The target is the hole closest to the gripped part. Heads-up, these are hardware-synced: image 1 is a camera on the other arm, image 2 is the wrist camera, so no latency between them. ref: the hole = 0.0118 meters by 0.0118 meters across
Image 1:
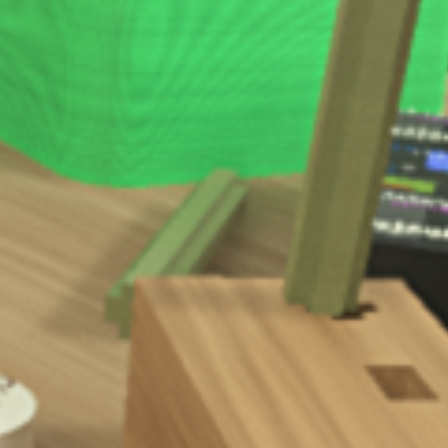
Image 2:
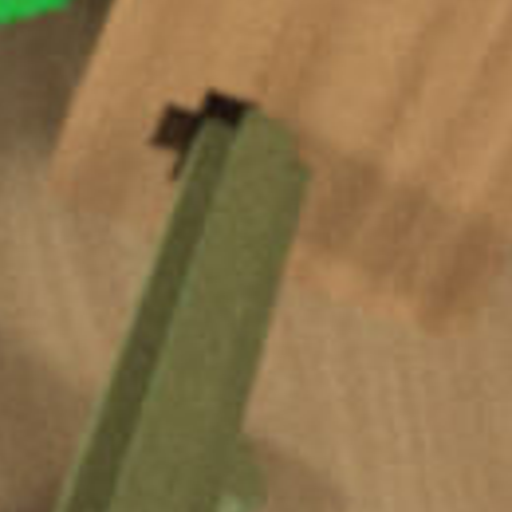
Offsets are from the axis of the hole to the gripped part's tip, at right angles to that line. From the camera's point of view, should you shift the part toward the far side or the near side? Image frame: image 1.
The far side
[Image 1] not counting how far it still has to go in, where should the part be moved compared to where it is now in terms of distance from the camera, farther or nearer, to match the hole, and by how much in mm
farther, 1.3 mm
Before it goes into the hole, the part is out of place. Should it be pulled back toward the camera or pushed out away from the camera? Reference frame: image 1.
Pushed out
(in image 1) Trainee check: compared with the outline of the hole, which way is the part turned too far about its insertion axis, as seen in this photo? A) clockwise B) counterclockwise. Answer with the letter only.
A
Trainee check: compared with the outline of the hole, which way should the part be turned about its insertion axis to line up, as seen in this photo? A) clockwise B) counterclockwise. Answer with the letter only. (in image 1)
B
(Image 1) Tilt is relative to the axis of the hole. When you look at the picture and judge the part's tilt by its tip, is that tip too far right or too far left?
The tip is too far left.
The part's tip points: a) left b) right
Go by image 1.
a
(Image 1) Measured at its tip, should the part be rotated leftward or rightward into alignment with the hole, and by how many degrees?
Rightward, 4.5°
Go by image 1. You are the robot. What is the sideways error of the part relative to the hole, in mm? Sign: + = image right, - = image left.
-3.7 mm
